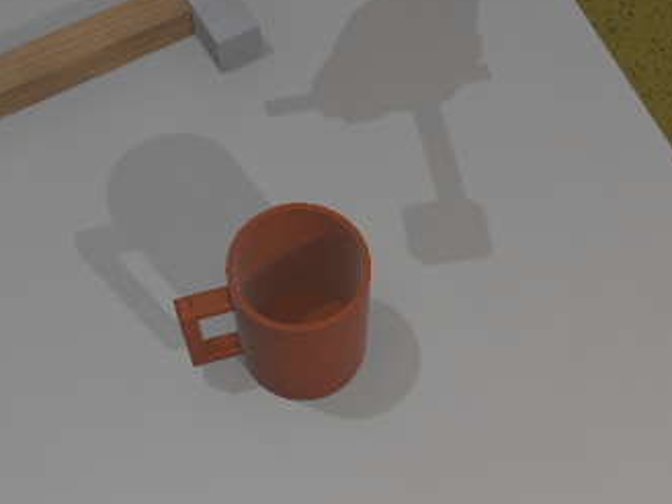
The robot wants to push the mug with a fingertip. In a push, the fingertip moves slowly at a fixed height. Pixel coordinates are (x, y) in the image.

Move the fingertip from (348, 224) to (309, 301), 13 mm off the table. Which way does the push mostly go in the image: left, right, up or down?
down

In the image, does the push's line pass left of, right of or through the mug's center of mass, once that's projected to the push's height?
Through it

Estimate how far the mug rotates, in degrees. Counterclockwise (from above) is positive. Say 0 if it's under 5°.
0
